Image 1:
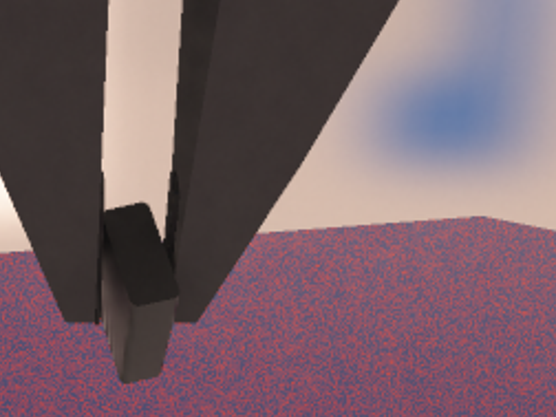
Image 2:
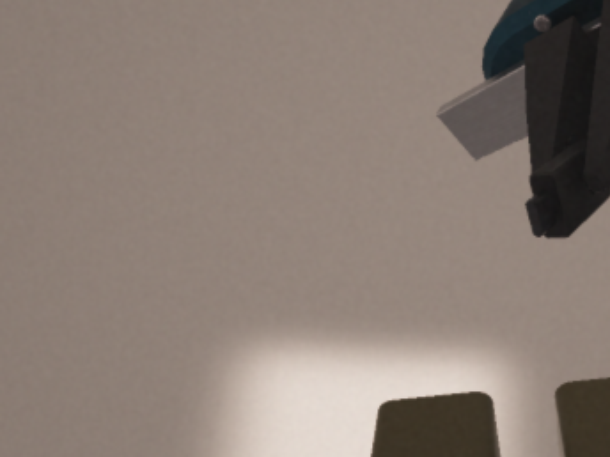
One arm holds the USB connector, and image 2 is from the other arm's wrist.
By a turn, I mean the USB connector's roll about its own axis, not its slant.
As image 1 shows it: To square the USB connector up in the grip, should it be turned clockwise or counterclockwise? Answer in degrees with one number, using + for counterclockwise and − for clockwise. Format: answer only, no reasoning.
-14

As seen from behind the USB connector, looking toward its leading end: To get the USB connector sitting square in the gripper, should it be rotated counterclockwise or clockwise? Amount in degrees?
14° clockwise

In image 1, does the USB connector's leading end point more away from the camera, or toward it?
Away

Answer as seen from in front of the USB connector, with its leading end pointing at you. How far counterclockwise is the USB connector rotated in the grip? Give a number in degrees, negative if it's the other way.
-14
